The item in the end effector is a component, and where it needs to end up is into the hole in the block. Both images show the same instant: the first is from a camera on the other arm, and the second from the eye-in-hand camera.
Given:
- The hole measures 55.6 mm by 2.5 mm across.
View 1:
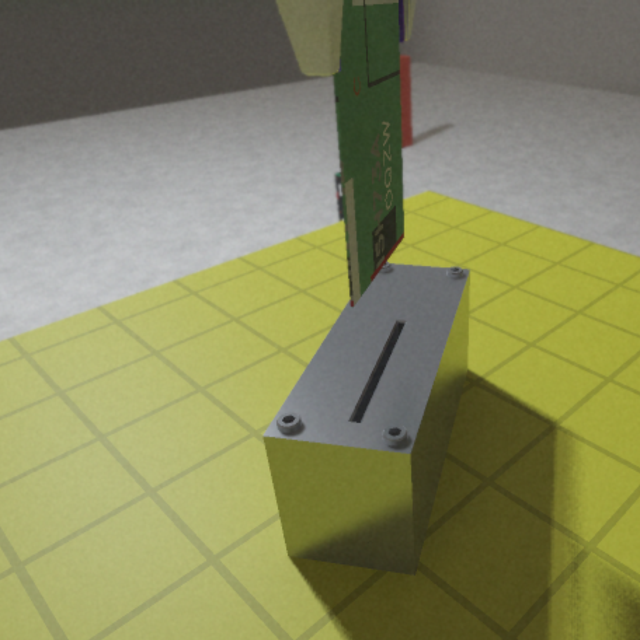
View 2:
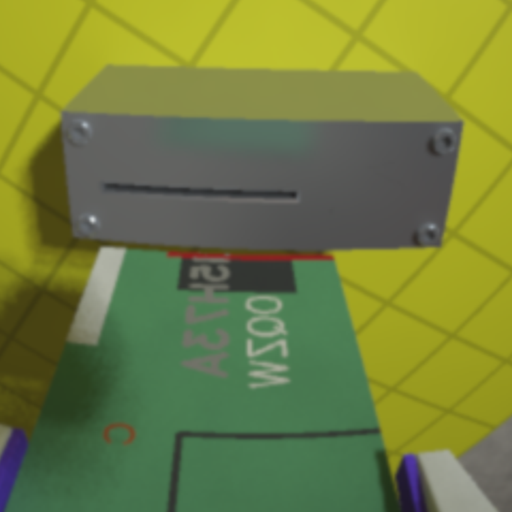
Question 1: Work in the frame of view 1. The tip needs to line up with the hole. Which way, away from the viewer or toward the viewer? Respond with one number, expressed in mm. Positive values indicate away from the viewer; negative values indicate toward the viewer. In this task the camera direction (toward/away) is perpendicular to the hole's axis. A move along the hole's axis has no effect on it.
-7.5
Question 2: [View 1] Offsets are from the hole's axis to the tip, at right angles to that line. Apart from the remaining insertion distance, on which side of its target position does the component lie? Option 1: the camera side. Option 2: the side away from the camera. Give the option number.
2
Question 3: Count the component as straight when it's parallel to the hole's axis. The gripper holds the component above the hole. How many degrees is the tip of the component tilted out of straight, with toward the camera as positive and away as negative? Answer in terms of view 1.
+3°
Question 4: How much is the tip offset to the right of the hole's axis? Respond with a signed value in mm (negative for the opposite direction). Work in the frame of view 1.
1.8
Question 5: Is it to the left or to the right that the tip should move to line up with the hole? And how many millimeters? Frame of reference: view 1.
left, 1.8 mm
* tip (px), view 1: x=380, y=268
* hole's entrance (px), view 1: x=381, y=365
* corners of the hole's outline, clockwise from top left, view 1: x=398, y=320, x=405, y=321, x=359, y=421, x=351, y=420
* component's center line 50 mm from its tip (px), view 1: x=372, y=92
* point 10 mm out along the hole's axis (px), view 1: x=379, y=338
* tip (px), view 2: x=217, y=255
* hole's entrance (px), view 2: x=197, y=193
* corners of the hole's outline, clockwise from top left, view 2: x=101, y=183, x=297, y=192, x=296, y=200, x=102, y=191
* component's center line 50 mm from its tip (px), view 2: x=209, y=425
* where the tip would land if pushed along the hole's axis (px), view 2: x=225, y=193
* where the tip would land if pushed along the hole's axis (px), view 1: x=386, y=351
